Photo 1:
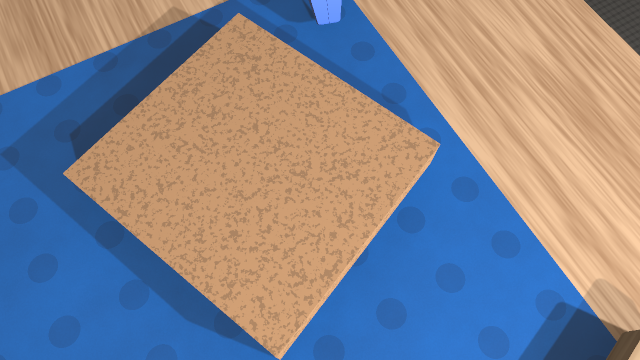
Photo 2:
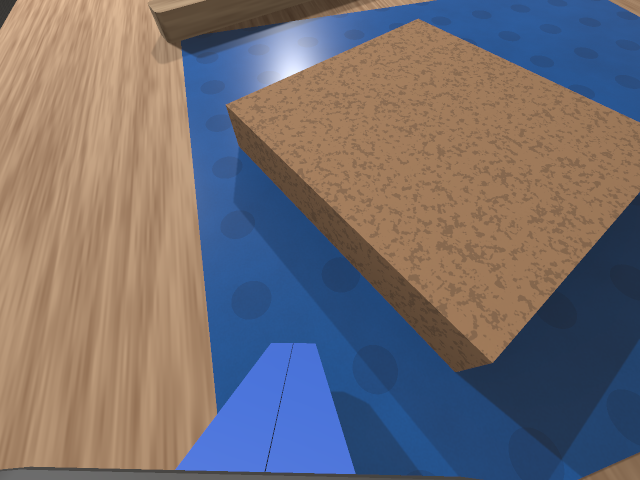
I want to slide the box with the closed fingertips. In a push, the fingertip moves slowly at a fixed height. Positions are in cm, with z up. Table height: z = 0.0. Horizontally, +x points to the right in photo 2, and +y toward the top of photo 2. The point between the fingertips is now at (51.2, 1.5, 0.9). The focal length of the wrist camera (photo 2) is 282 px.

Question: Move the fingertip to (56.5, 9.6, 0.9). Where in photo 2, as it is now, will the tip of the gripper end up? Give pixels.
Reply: (409, 175)

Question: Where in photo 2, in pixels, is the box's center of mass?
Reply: (431, 144)

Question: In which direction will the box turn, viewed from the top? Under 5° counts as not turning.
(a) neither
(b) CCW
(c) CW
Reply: a
